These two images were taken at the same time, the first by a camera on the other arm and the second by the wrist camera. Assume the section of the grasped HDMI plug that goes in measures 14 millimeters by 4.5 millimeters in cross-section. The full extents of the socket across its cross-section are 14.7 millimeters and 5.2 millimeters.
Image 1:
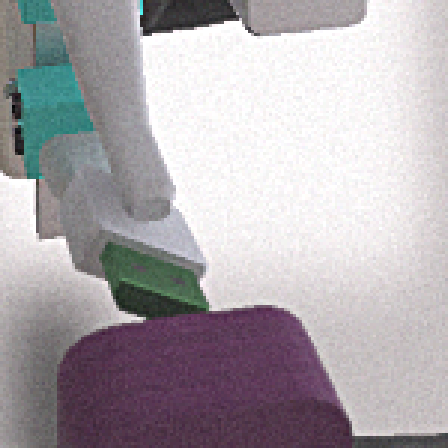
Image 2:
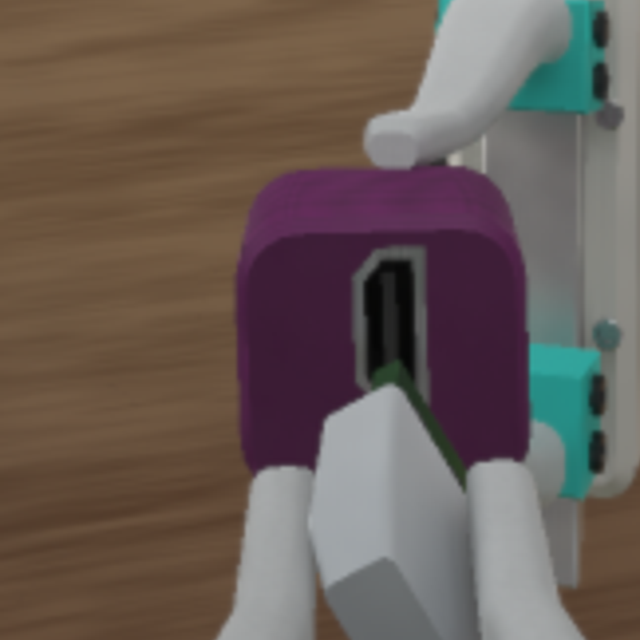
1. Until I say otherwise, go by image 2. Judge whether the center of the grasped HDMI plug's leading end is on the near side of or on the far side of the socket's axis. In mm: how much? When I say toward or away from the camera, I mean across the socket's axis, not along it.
far side, 3.3 mm
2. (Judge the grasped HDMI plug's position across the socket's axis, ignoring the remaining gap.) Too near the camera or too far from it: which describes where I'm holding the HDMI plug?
Too far from it.
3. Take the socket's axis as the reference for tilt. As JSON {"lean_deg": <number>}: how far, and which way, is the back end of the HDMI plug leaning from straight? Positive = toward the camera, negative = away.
{"lean_deg": -2}
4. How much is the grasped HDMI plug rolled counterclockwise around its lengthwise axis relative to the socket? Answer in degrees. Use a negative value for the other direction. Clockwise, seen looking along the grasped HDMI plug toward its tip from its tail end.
29
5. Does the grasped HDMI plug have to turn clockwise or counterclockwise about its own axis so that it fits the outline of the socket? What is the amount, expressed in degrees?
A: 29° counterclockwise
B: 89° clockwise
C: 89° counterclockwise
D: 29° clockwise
D
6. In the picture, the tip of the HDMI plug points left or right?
right
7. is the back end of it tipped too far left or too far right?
left
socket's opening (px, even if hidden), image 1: (210, 398)
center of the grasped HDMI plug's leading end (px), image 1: (159, 307)
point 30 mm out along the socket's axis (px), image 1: (157, 246)
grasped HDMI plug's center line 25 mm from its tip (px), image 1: (118, 208)
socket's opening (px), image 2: (390, 329)
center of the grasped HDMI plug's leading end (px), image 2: (417, 433)
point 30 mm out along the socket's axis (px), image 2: (396, 493)
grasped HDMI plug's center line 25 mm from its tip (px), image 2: (408, 616)
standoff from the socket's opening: 14.5 mm
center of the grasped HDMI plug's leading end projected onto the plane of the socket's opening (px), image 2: (412, 359)
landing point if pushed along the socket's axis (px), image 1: (184, 388)
